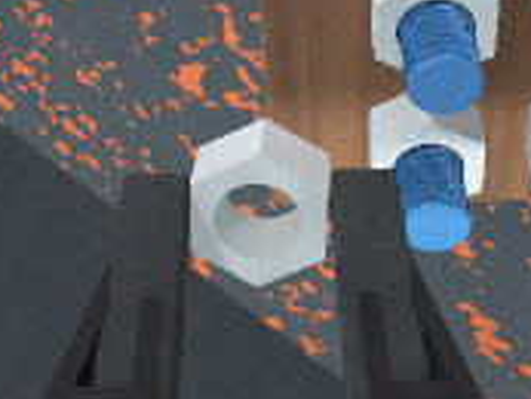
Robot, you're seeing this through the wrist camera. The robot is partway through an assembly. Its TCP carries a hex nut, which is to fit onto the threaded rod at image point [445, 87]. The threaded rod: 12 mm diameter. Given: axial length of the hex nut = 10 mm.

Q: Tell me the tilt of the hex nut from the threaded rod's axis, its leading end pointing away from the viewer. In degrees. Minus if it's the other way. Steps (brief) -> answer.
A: If it were straight, the hex nut would be seen about 46° from end-on
It's seen about 33° from end-on
Its tail end leans 46 - 33 = 13° toward the viewer, so its leading end points away from the viewer
Final answer: 13
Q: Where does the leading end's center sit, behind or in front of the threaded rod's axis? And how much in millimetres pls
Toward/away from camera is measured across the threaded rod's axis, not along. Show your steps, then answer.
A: Leading end at (264, 182), threaded rod at (445, 87)
Gap along the axis ≈ 10.2 mm
Pushed straight on, it lands at (265, 134)
Its miss has a component of 35.7 px away from the viewer
Scale that way ≈ 4.82 px/mm
Offset = 35.7 / 4.82 = 7.4 mm
Final answer: behind, 7.4 mm
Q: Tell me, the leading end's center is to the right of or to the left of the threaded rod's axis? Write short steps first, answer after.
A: Leading end at (264, 182), threaded rod at (445, 87)
Gap along the axis ≈ 10.2 mm
Pushed straight on, it lands at (265, 134)
Its miss has a component of 182.9 px to the left
Scale that way ≈ 6.59 px/mm
Offset = 182.9 / 6.59 = 27.8 mm
Final answer: left
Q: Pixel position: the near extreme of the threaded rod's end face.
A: (445, 58)
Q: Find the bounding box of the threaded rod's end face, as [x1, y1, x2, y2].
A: [406, 58, 484, 116]
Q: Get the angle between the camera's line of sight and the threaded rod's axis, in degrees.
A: 42 degrees
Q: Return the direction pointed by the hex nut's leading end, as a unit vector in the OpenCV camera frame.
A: [0.10, -0.39, 0.92]
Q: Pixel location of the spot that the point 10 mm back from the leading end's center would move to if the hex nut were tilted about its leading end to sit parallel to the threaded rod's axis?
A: (263, 234)
